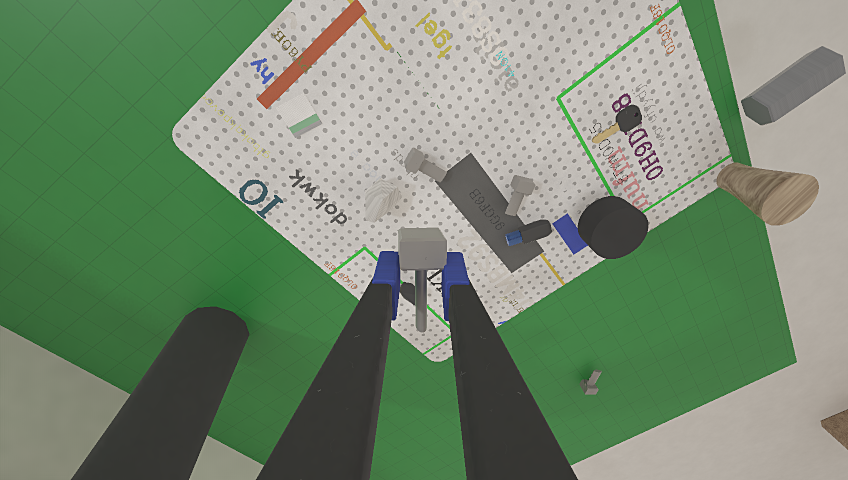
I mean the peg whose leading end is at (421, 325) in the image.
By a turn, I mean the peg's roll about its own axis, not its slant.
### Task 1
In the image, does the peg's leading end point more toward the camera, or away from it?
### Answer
Away
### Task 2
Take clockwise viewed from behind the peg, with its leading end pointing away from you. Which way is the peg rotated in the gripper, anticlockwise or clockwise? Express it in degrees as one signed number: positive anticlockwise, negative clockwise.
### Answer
6
